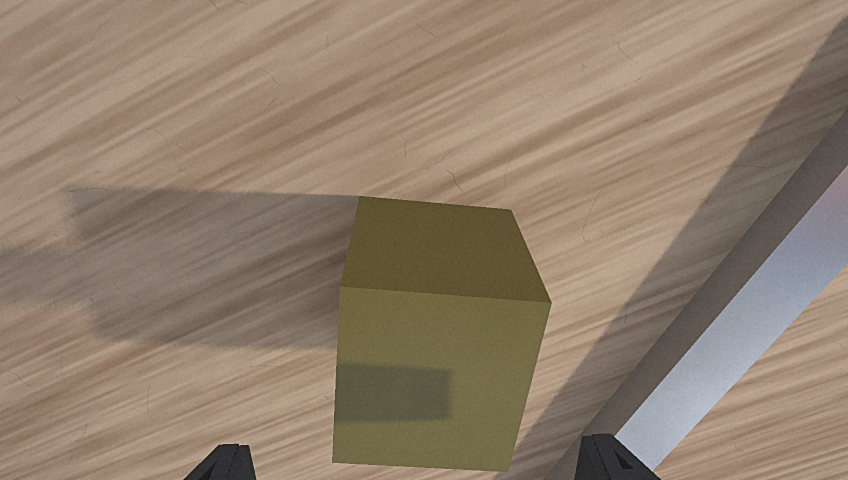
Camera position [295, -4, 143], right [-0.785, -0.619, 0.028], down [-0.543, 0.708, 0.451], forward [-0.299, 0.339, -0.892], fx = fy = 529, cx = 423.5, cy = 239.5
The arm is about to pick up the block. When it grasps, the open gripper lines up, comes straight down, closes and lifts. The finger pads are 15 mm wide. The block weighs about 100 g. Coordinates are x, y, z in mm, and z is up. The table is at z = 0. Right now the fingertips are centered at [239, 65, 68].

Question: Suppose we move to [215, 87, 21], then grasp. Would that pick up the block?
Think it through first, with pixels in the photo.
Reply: Open fingertips: [325, 414] and [535, 408]
Their height above the table: 21 mm
Way in: clear.
The fingers overlap it by 29 mm from their tips.
They meet a corner or a slope.
That's too steep for friction to hold.
Answer: No

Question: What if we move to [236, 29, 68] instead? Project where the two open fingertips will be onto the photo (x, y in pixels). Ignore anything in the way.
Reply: [371, 365] and [728, 356]

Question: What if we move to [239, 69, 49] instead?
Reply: [269, 409] and [543, 402]

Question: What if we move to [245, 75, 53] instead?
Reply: [224, 430] and [507, 422]

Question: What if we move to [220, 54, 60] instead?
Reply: [366, 443] and [660, 435]
